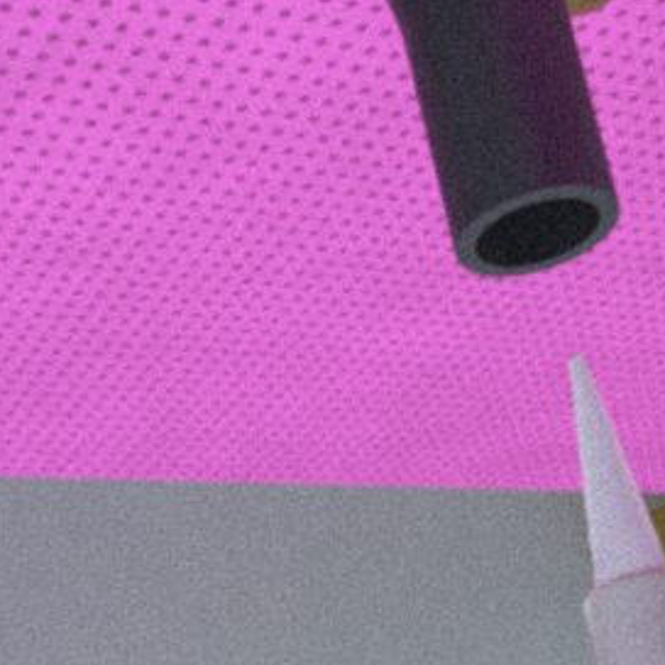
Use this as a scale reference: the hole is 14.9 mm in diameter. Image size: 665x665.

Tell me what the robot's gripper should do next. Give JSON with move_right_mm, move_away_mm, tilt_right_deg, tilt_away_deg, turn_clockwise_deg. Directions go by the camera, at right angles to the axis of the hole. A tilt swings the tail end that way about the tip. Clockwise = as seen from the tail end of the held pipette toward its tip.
{"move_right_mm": -0.8, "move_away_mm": 1.1, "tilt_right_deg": 0, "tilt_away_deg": 0, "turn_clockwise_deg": 0}
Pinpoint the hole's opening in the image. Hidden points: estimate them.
(537, 233)
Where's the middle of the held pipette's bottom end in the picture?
(576, 358)
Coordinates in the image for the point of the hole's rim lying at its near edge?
(529, 203)
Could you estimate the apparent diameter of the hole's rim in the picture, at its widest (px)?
131 px
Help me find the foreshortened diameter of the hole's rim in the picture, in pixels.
59 px
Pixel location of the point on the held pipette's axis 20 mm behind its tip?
(618, 522)
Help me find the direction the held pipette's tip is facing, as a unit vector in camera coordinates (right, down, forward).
[-0.20, -0.96, 0.21]
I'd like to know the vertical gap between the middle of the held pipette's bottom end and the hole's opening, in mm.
17 mm
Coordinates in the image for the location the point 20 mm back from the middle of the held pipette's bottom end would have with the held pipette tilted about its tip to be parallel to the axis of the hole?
(618, 523)
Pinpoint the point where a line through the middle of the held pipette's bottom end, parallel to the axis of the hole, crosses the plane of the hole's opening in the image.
(543, 227)
